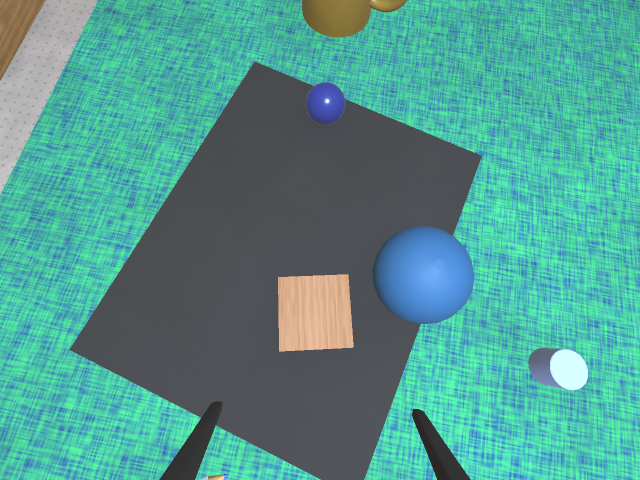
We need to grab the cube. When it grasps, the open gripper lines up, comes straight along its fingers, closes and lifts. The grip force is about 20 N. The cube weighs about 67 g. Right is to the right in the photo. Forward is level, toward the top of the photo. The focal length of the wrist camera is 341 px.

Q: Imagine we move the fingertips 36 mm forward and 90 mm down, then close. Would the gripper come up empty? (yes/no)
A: no

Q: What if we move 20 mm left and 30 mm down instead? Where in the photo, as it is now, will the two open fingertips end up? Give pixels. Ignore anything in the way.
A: (194, 393) and (352, 399)

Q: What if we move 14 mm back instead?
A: (219, 444) and (414, 451)

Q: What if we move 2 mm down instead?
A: (223, 404) and (410, 411)

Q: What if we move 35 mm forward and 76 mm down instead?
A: (254, 322) and (372, 327)

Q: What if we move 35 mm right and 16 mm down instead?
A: (311, 398) and (480, 404)

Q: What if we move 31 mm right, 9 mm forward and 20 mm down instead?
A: (303, 374) and (464, 380)

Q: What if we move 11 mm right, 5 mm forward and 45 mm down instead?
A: (264, 378) and (406, 383)

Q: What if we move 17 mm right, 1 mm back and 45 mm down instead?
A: (276, 391) and (419, 396)
